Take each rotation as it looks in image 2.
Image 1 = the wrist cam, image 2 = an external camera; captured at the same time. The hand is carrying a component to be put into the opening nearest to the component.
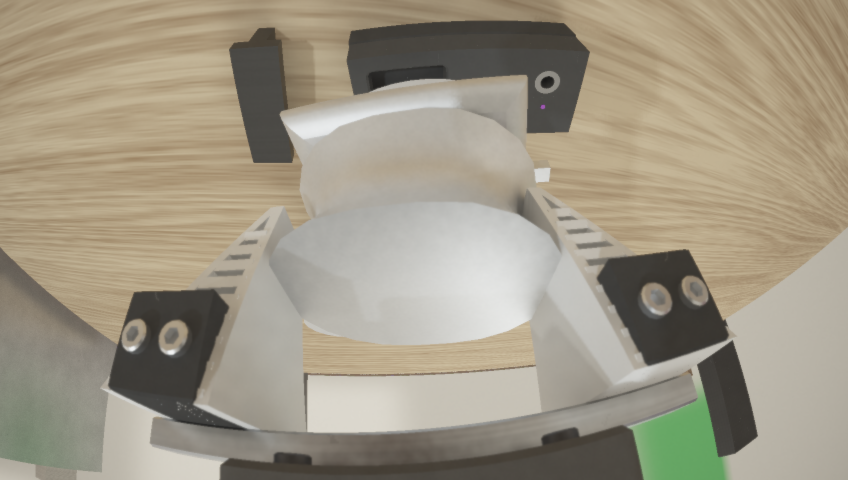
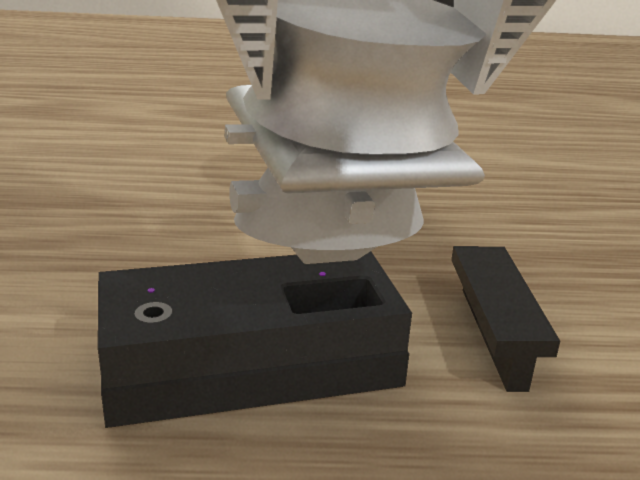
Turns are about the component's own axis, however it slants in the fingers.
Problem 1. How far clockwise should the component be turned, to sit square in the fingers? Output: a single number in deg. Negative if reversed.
8
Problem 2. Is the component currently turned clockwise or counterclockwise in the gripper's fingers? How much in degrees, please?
8° counterclockwise
